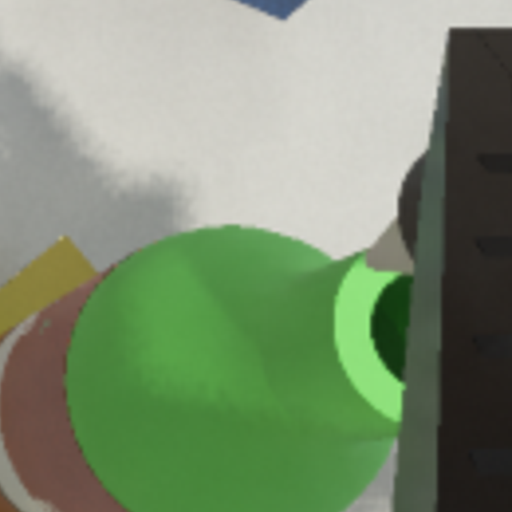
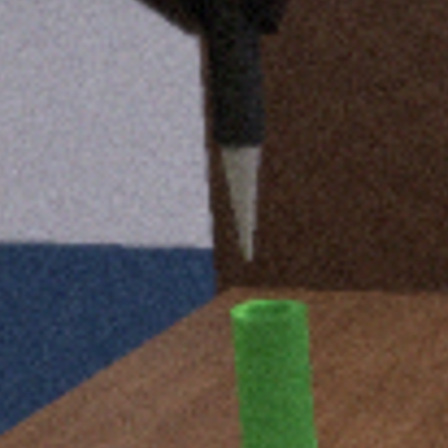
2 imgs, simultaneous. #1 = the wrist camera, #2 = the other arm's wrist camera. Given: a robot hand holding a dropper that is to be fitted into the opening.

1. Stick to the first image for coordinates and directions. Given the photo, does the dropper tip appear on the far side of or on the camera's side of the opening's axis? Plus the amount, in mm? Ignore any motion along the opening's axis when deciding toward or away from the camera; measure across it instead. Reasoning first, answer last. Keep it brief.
The first image: tip at [373, 260], opening at [431, 331]
The second image: tip at [247, 258], opening at [268, 309]
Let g be the gap along the axis, d the offset away from the first image's camera, and s the offset downward in the first image
s ≈ -4.1 mm
In the first image it looks -1.5 mm out along the axis: 0.31 g + 0.95 d + 0.05 s = -1.5
In the second image it looks 7.0 mm out along the axis: 0.97 g - 0.06 d - 0.26 s = 7.0
Solving: g = 5.9 mm, d = -3.3 mm
Answer: 3.3 mm to the camera's side

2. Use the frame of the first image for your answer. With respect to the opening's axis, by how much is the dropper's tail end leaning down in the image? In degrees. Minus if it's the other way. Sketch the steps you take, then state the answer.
Tip at [373, 260]
10 mm back along its center line: [435, 236]
If it were straight, that would be at [435, 236]
The difference has a component of 0.0 px up in the image
At about 23.07 px/mm, that's 0.0 / 23.07 = 0.0 mm
Its tail end leans asin(0.0 / 10) = 0° that way
Answer: 0

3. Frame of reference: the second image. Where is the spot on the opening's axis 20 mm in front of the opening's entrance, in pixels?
[258, 160]

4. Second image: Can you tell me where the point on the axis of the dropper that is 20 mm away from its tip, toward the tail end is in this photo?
[238, 111]

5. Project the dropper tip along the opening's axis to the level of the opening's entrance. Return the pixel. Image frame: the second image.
[250, 301]

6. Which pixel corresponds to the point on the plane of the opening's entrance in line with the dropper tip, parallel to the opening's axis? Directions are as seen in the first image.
[341, 272]

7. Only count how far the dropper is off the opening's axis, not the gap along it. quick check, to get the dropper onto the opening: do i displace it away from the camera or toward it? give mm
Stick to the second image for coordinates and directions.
toward the camera, 4.7 mm

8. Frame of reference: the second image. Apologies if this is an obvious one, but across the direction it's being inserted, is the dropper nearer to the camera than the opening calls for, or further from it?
further
